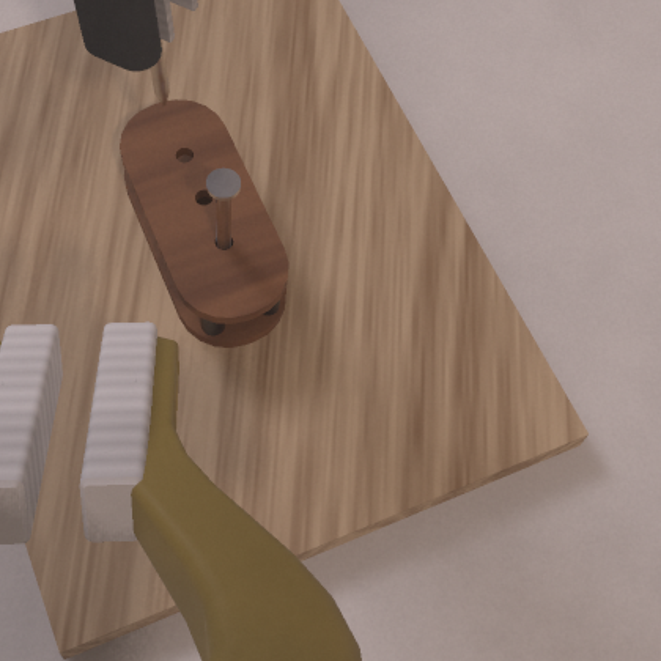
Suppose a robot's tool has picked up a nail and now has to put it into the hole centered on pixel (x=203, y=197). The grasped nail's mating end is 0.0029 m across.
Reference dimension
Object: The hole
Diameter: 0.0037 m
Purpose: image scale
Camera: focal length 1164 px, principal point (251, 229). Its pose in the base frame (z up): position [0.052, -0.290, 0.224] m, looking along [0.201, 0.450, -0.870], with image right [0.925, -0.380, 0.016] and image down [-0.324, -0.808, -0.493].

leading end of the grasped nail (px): (164, 105)
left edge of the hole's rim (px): (194, 198)
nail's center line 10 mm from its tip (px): (158, 72)
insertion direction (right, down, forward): [-0.02, 0.49, 0.87]
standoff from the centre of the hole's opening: 24.1 mm
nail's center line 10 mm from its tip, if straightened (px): (161, 72)
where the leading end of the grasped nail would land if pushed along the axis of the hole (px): (170, 174)
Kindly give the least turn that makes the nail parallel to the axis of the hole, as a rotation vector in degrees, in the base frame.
[2, 2, 0]
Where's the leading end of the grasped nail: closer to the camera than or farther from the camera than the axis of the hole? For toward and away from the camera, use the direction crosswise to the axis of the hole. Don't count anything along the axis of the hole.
farther
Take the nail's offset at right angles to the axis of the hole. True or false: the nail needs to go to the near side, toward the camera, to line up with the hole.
True
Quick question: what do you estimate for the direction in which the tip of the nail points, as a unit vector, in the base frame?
[0.04, -0.03, -1.00]
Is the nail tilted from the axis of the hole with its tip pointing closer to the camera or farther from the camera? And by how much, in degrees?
1.0° closer
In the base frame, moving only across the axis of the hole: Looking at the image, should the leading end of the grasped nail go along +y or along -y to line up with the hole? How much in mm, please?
7.8 mm -y
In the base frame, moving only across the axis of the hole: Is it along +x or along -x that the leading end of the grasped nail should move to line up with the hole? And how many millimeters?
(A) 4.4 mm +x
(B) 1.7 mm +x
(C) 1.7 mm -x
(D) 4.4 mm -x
A
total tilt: 2.9°
